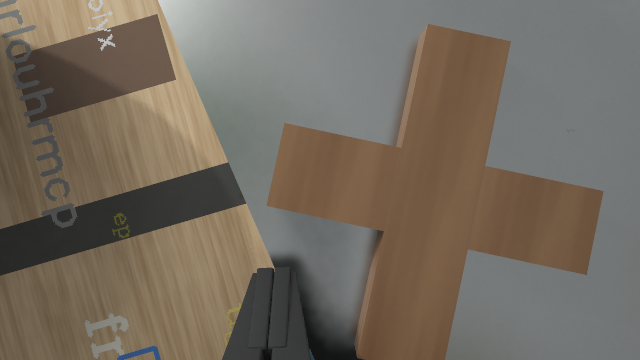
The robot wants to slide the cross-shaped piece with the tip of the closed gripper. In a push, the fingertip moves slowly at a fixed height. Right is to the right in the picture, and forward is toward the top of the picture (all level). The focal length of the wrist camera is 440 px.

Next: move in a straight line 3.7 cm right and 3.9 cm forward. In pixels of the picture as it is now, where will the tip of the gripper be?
(384, 167)

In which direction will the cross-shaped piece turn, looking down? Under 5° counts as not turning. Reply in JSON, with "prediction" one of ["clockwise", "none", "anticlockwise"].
{"prediction": "clockwise"}
